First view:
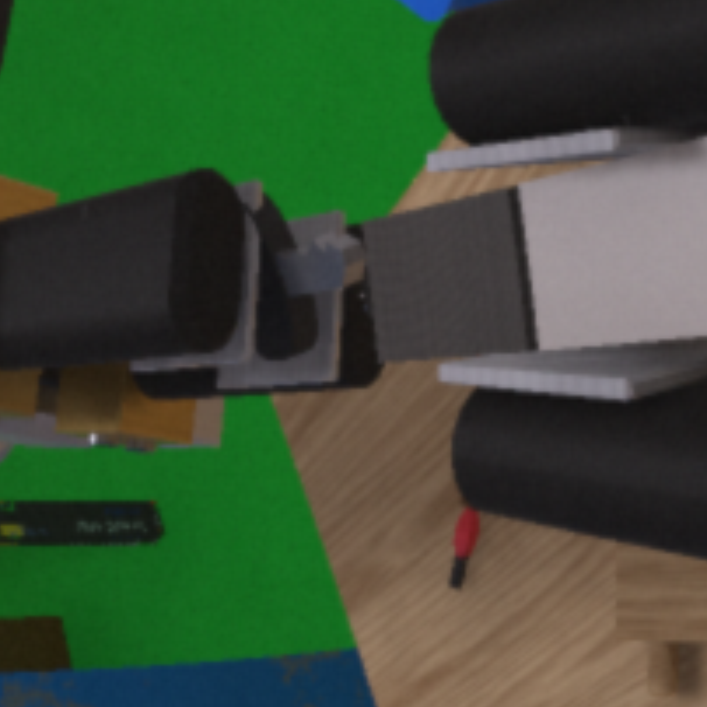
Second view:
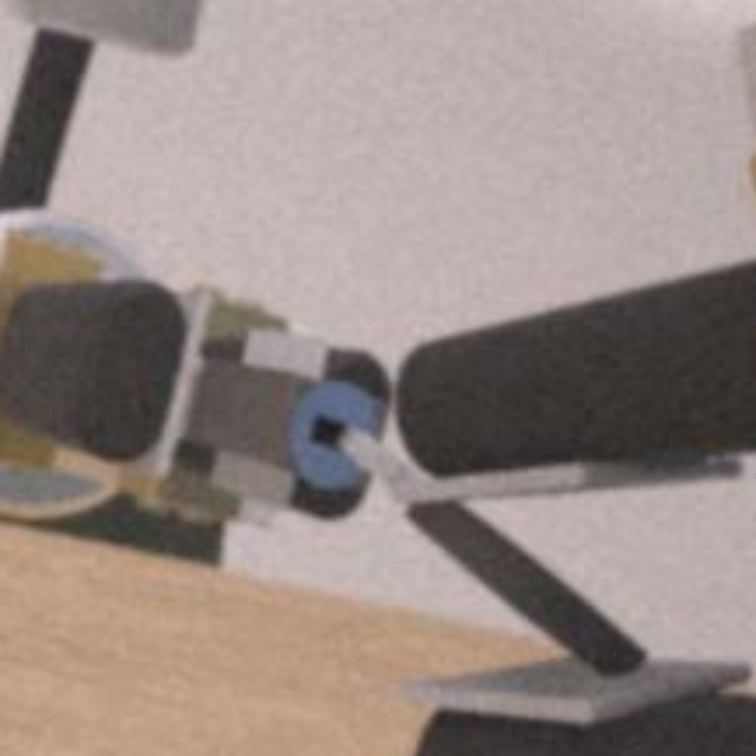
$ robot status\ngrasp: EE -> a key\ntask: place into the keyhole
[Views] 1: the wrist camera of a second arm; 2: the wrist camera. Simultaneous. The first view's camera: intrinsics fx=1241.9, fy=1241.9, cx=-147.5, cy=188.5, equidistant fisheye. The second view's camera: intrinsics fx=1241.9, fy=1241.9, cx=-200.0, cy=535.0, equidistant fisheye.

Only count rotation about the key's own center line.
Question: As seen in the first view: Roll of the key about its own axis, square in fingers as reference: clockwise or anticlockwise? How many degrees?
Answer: 30° anticlockwise
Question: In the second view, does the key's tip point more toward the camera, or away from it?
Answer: Away
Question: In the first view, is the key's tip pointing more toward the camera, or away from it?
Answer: Toward
